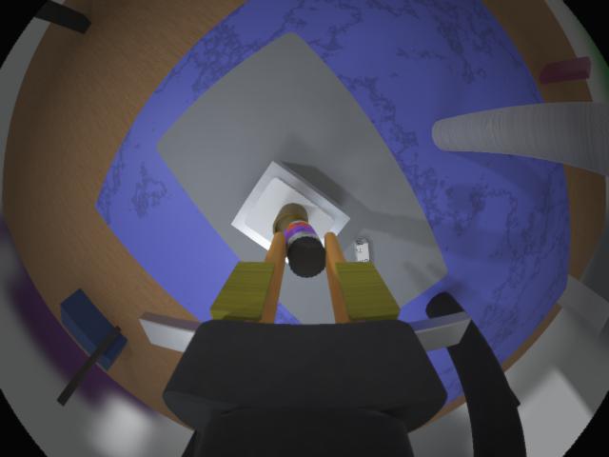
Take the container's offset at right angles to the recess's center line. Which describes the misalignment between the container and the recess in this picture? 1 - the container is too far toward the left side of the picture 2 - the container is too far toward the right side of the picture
2
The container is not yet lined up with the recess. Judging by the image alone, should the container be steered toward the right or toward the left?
Toward the left
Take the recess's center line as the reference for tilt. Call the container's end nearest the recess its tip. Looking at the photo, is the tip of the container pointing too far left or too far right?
It's pointing too far left.
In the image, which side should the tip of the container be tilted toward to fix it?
Right
